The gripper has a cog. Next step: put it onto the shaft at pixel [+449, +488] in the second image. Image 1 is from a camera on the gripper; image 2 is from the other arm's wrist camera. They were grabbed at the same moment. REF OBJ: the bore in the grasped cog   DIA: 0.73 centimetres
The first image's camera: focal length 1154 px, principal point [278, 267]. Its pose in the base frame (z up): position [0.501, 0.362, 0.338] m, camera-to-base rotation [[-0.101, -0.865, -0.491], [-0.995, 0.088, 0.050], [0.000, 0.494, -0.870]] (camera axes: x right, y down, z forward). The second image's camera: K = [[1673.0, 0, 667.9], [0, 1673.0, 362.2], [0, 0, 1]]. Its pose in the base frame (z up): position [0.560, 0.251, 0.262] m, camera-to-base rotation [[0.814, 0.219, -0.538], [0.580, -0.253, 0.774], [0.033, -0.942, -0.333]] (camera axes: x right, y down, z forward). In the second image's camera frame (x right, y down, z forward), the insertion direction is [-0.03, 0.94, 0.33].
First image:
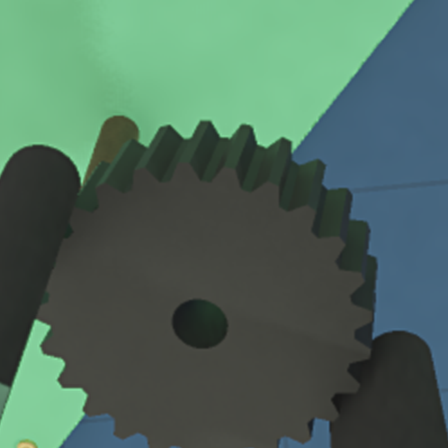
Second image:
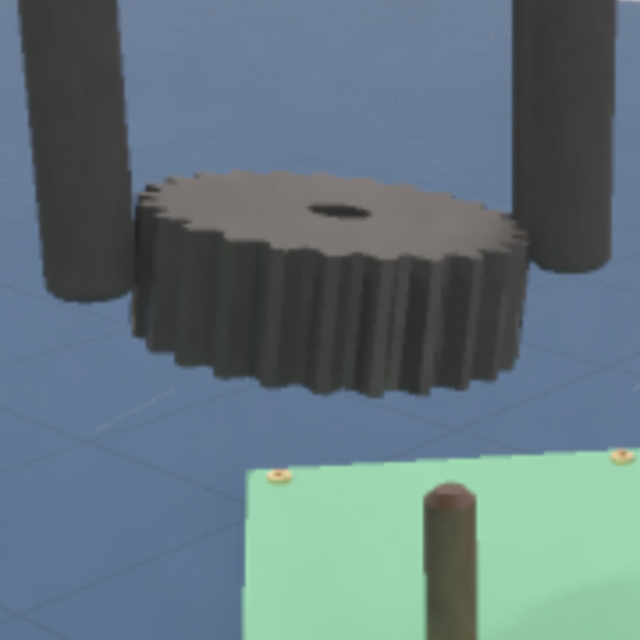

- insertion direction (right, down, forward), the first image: [0.00, -0.49, 0.87]

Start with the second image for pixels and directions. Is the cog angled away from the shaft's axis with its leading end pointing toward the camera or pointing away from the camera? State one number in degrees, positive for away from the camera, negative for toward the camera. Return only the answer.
-3

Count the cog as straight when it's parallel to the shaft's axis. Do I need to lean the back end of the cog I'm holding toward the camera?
Yes.
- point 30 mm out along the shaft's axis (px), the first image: [69, 299]
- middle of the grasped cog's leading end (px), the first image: [218, 270]
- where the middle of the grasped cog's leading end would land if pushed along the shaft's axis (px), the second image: [336, 541]
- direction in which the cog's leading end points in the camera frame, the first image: [0.12, -0.46, 0.88]
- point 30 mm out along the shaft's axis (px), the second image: [447, 267]
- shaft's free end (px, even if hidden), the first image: [99, 201]
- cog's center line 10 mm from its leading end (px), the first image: [206, 305]

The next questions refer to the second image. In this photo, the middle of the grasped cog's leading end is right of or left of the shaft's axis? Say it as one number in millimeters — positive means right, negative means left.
-14.2

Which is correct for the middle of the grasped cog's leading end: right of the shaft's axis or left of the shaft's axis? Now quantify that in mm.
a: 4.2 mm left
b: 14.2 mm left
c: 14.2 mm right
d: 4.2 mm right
b
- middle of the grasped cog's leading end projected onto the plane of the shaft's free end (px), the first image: [226, 188]

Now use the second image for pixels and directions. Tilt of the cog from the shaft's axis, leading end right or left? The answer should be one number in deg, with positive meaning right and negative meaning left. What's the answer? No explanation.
-7

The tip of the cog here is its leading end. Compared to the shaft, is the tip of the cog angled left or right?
Left.
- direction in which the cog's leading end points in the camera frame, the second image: [-0.14, 0.95, 0.27]
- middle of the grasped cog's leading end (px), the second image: [328, 336]

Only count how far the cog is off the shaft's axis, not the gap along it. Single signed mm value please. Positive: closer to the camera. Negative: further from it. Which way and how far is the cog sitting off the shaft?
14.7

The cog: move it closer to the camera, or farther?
Farther
